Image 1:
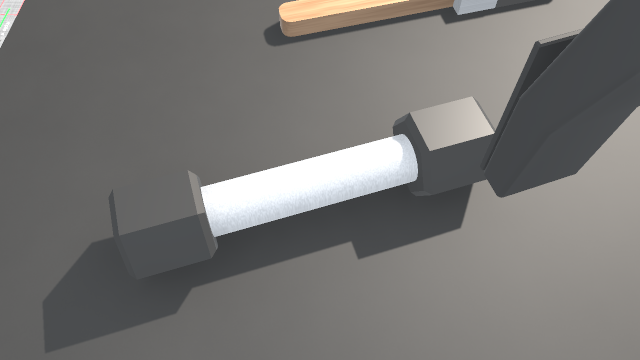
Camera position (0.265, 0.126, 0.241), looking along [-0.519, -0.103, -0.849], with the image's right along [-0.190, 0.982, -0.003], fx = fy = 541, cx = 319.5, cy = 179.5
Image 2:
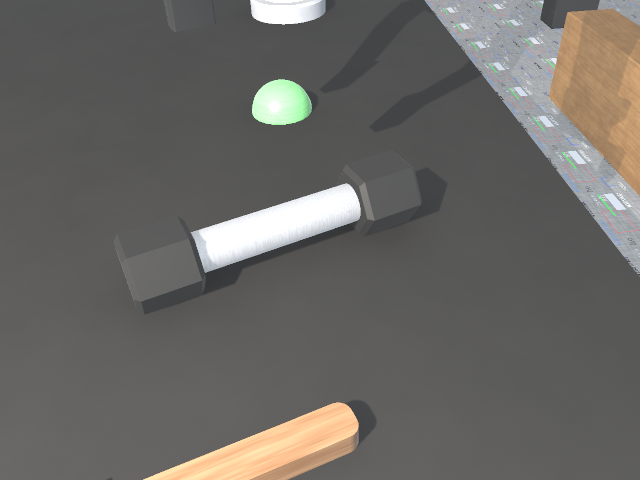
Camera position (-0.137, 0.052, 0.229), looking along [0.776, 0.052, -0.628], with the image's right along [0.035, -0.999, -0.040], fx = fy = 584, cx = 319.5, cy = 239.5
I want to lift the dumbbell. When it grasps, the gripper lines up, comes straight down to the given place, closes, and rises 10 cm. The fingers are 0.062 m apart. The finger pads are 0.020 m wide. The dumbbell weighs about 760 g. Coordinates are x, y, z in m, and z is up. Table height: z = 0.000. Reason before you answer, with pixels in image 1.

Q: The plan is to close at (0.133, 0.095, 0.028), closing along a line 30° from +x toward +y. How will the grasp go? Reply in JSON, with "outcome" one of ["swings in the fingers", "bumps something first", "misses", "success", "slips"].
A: Open fingertips: (288, 124) and (331, 230)
Their height above the table: 0.028 m
Way in: clear.
The fingers overlap it by 0.004 m from their tips.
They meet a corner or a slope.
That's too steep for friction to hold.
Answer: {"outcome": "slips"}
